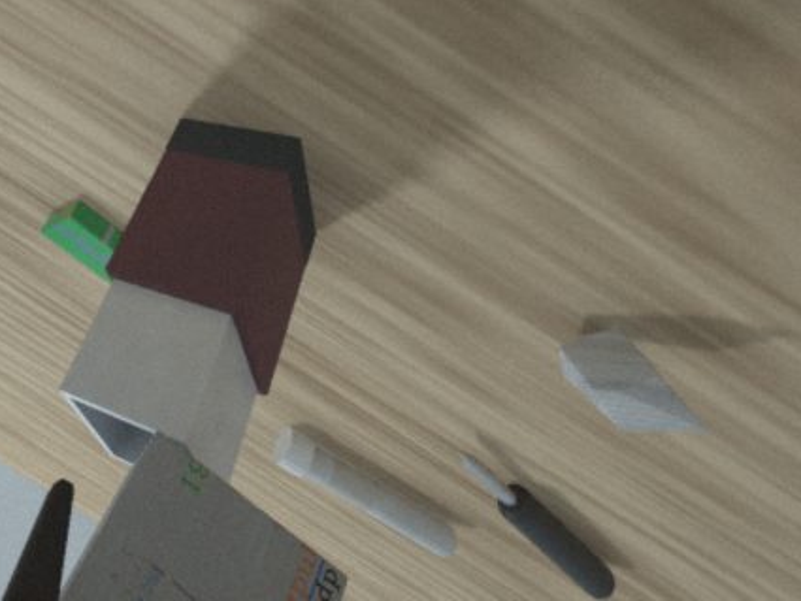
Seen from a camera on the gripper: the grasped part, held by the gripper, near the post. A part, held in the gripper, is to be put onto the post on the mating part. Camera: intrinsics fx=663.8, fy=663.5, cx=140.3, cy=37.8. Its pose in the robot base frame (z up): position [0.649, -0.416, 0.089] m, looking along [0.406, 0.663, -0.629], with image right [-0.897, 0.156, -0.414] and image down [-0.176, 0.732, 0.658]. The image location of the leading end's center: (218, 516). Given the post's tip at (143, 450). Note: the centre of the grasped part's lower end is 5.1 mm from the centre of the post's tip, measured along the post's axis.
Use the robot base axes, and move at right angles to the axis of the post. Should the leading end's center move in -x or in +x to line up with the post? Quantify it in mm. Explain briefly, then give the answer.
Move right ≈ -15.1 mm, along [-0.98, 0.20, 0.00]
Move away from the camera ≈ 9.9 mm, along [0.20, 0.98, 0.00]
x: -15.1 × -0.98 + 9.9 × 0.2 = 16.8 mm
=> 16.8 mm +x

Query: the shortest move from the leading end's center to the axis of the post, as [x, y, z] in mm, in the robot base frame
[16.7, 6.7, 0.0]

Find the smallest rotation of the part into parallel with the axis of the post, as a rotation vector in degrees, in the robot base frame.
[-4, -8, 0]

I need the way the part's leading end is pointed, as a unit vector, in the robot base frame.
[-0.14, 0.07, -0.99]

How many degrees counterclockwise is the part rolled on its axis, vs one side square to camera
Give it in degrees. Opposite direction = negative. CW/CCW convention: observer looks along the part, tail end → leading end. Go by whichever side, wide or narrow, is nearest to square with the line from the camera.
-8

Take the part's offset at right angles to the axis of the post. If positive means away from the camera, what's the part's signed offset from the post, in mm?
-9.9 mm

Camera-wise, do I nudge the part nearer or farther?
farther

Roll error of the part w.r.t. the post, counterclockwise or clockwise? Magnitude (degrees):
24° clockwise

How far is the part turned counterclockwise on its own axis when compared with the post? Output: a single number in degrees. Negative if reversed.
-24

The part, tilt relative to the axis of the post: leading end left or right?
right

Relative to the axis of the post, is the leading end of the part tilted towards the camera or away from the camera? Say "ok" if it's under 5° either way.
ok

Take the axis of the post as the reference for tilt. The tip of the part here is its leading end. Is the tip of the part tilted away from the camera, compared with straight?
Yes
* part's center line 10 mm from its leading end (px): (187, 584)
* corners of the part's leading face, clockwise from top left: (157, 428), (349, 576), (269, 589), (127, 473)
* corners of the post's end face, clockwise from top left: (58, 389), (185, 443), (222, 507), (110, 456)
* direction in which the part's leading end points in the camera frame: [0.54, -0.58, 0.61]
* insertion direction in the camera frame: [0.41, -0.66, 0.63]
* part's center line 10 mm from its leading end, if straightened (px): (195, 591)
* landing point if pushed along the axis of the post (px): (229, 481)
